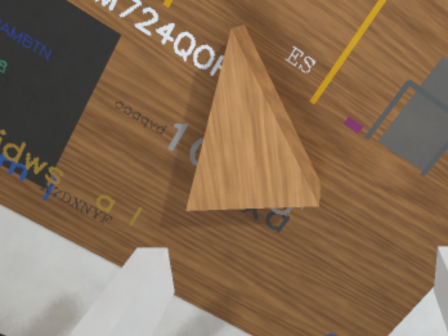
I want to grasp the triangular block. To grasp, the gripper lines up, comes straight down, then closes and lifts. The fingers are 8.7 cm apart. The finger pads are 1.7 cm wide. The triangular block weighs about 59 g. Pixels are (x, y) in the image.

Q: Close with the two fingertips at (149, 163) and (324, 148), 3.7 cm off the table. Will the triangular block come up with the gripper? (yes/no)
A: no
